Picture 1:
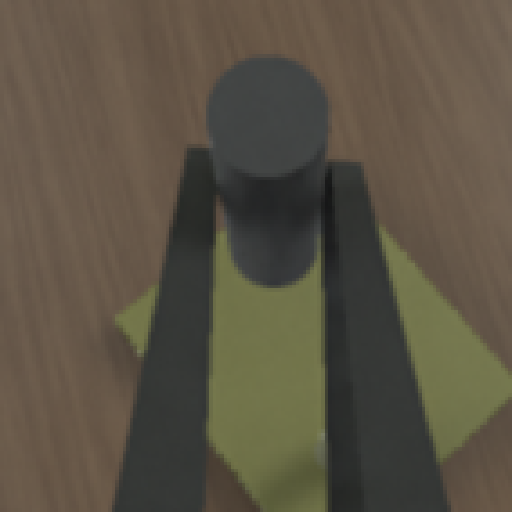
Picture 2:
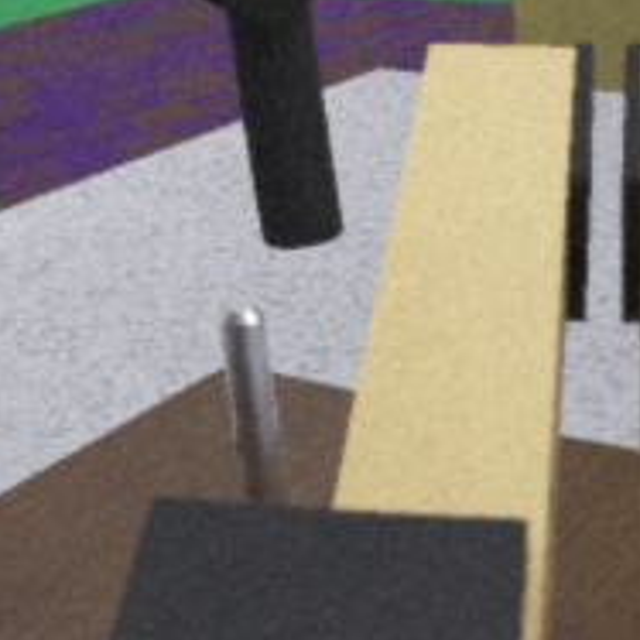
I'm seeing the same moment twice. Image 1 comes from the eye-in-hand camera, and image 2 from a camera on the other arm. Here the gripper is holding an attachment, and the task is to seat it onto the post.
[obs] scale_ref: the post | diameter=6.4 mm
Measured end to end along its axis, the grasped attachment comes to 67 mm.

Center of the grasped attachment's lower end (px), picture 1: (274, 243)
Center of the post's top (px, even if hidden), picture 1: (369, 397)
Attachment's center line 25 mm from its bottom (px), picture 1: (272, 204)
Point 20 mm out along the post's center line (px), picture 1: (384, 374)
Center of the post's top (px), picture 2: (240, 307)
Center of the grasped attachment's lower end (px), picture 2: (303, 235)
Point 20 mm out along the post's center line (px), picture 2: (224, 168)
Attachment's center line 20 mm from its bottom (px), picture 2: (282, 107)
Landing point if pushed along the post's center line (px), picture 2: (304, 247)
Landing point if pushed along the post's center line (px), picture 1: (273, 246)
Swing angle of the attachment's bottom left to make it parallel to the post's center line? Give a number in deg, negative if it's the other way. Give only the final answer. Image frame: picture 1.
3
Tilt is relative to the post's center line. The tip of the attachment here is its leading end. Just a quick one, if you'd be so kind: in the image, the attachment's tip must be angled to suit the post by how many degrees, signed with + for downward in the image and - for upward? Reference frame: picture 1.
+2°
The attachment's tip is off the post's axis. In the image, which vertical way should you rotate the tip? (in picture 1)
Down
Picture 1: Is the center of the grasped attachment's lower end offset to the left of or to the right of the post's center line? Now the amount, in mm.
13 mm left
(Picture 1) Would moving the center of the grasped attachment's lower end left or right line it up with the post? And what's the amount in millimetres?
13 mm right
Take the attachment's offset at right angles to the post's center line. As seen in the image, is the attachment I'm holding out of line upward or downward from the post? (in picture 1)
upward
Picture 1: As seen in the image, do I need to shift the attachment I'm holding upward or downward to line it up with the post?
downward
